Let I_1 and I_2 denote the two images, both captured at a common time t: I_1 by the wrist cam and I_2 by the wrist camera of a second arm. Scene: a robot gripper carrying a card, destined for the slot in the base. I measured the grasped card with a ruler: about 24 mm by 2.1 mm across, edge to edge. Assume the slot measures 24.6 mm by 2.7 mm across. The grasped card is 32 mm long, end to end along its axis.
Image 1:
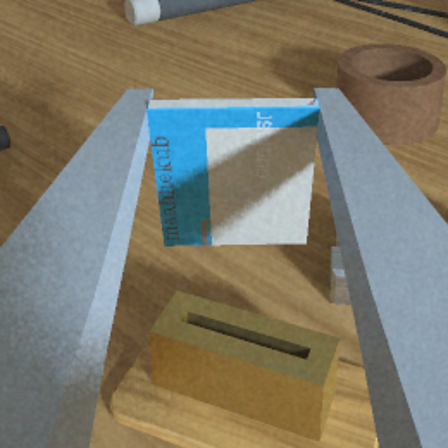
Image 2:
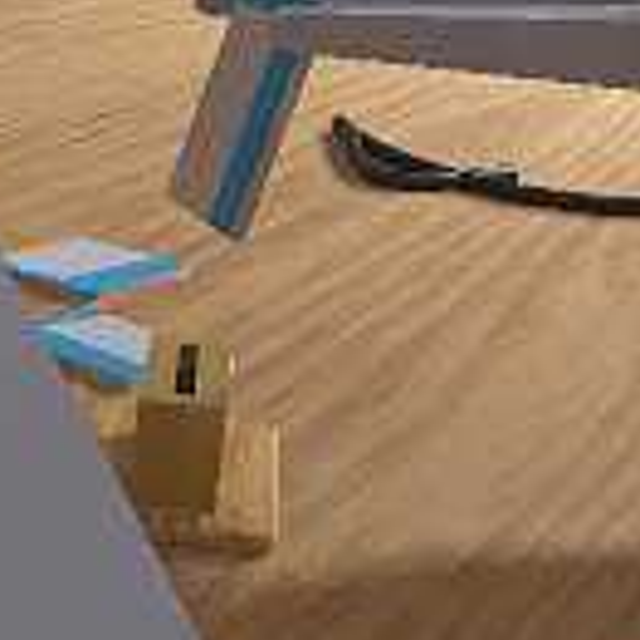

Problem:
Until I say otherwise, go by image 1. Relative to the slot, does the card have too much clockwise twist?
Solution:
No.

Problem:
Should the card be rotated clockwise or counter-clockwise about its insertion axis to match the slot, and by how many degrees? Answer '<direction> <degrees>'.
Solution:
clockwise 23

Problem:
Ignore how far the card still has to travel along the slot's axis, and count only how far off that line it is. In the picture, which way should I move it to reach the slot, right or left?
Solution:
right

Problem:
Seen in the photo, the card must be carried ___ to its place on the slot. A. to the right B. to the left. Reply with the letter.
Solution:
A

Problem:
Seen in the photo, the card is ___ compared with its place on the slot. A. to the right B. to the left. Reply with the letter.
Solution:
B

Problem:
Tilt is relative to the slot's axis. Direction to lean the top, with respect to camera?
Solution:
Away from the camera.
